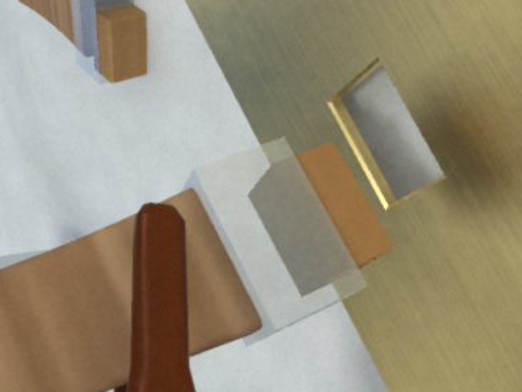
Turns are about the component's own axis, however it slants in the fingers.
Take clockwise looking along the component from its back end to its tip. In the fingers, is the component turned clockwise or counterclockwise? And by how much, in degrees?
8° clockwise

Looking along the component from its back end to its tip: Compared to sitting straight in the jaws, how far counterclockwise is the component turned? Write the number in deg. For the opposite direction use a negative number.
-8
